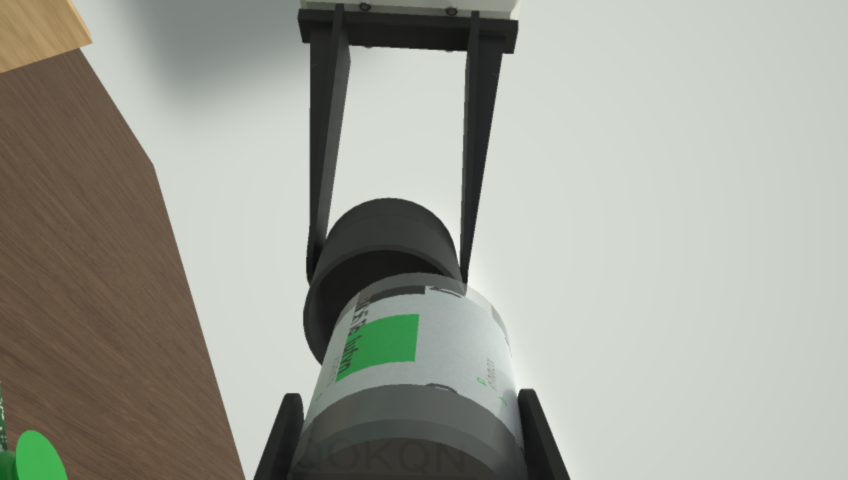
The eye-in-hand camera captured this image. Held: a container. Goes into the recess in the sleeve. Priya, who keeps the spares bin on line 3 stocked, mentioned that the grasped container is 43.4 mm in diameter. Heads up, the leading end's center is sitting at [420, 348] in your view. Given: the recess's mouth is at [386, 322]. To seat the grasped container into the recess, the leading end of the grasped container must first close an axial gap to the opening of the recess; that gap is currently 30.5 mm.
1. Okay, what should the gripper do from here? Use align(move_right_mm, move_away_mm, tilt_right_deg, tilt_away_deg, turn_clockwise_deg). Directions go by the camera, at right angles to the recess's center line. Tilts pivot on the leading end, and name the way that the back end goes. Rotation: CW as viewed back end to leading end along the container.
align(-9.3, 8.0, 4, -4, 0)
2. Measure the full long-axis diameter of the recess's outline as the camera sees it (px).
154 px
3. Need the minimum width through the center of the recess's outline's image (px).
138 px
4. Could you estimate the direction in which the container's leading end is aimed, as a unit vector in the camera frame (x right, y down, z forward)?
[0.04, -0.40, 0.92]
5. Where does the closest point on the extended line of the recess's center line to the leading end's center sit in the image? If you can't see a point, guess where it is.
[382, 376]
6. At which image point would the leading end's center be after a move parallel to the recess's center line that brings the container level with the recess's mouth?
[418, 297]
